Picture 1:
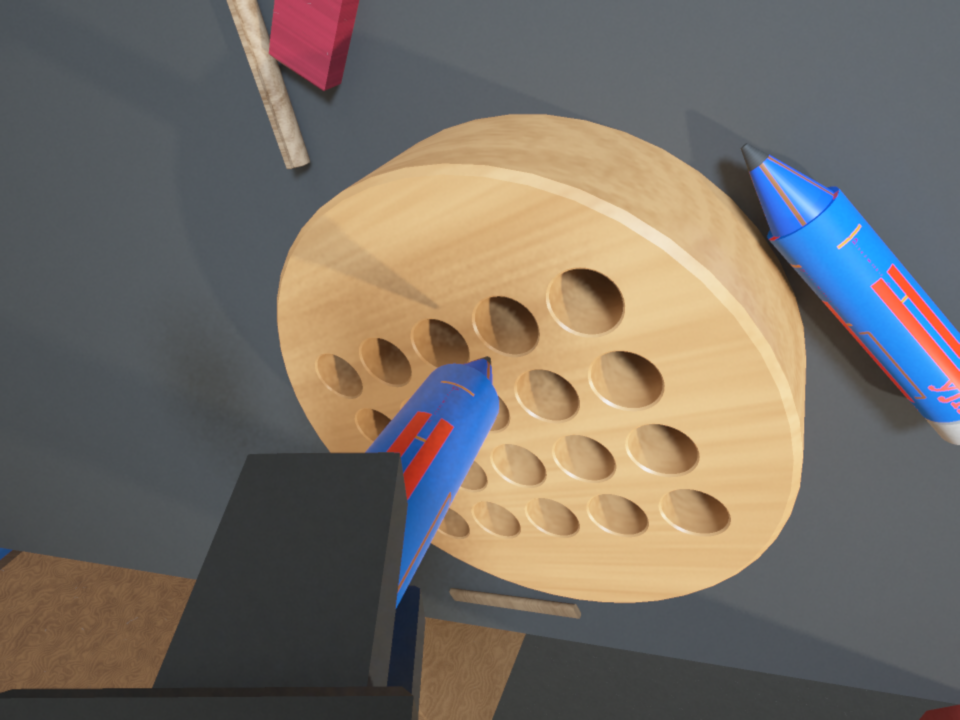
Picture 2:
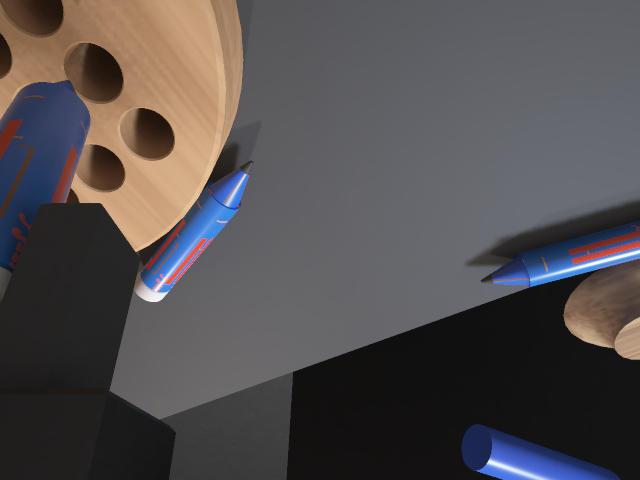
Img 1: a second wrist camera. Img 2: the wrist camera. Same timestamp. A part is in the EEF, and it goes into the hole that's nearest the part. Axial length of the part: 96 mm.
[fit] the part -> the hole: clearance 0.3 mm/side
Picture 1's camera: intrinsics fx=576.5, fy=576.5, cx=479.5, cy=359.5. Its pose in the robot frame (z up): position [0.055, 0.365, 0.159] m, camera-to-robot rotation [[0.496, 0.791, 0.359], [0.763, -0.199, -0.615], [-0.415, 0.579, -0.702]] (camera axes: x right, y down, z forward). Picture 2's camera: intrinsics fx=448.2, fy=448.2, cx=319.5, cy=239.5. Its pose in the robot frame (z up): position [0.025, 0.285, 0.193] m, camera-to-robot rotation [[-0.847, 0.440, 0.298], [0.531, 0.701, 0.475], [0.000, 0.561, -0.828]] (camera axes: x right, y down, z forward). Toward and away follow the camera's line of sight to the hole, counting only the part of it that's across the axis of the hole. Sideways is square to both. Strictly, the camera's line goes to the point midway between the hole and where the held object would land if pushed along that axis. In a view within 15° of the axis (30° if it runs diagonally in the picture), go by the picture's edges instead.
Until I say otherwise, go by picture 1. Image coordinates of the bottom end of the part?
[487, 359]

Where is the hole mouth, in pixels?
[505, 327]

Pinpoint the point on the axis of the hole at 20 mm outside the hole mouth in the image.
[473, 371]

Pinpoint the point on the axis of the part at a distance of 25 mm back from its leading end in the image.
[456, 406]

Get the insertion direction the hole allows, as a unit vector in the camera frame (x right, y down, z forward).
[0.41, -0.58, 0.70]

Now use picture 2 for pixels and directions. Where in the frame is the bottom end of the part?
[68, 82]

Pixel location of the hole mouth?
[92, 73]

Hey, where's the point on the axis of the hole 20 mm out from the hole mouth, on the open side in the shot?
[63, 91]

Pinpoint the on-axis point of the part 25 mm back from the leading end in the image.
[50, 120]

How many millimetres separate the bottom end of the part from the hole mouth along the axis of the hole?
11.3 mm

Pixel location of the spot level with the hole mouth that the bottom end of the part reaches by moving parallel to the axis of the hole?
[84, 73]

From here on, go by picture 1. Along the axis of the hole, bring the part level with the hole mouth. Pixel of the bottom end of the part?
[504, 335]

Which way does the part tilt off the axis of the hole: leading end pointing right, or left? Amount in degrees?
1 degree left

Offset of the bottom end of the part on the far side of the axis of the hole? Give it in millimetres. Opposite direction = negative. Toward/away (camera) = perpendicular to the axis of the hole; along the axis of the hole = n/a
2.4

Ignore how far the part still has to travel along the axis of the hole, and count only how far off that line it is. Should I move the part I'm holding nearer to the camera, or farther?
I should move it nearer.

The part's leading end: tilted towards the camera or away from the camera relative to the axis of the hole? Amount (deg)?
15 degrees away
